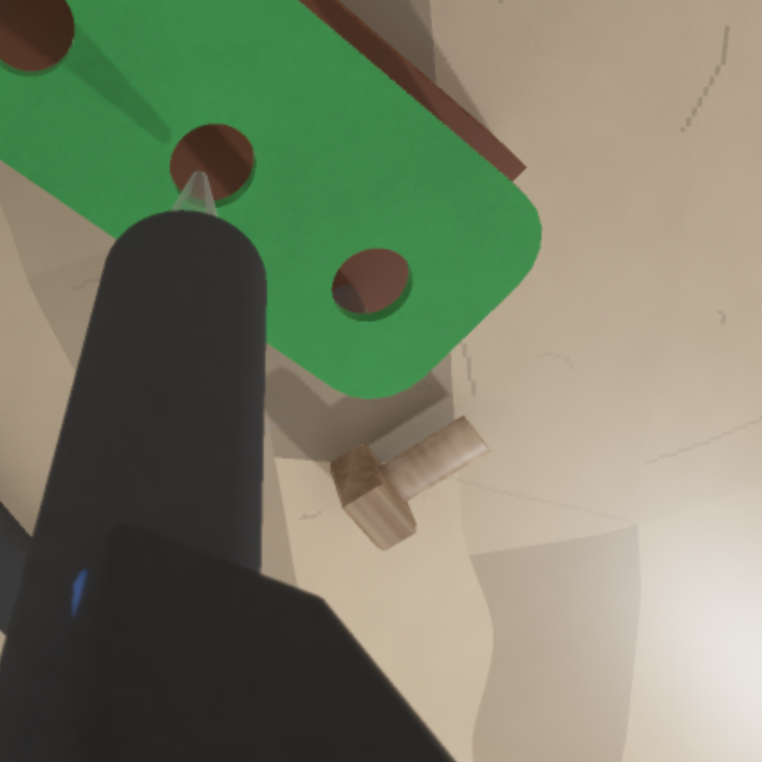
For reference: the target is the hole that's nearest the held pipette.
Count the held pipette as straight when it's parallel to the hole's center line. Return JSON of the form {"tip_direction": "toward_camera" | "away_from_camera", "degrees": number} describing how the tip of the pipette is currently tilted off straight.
{"tip_direction": "toward_camera", "degrees": 3}
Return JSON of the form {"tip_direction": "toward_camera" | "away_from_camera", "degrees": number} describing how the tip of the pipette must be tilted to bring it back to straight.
{"tip_direction": "away_from_camera", "degrees": 3}
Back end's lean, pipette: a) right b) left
b
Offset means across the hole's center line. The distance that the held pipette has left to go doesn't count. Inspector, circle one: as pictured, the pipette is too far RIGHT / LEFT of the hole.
Left
